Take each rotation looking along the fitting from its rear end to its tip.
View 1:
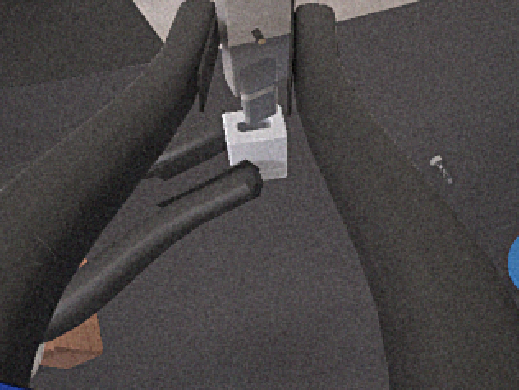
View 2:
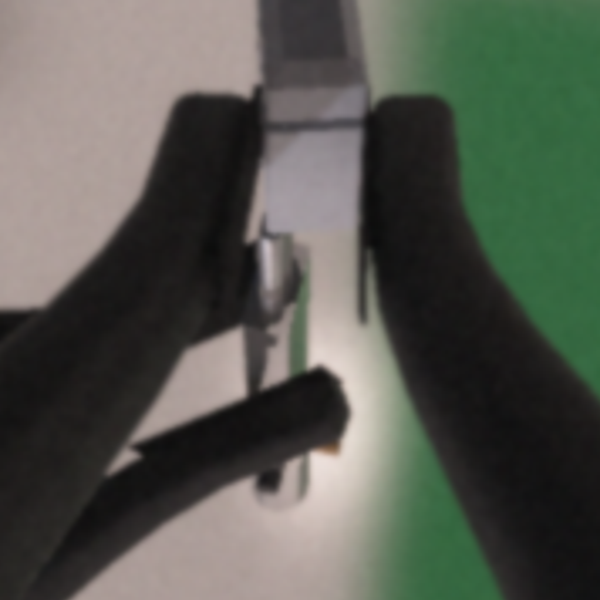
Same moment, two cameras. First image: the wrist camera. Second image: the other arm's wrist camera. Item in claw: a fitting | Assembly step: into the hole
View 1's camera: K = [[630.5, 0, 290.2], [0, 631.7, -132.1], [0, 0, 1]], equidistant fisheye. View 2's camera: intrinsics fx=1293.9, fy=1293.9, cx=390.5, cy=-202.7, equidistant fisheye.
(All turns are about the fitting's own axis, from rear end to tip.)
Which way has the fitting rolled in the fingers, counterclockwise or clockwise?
Counterclockwise
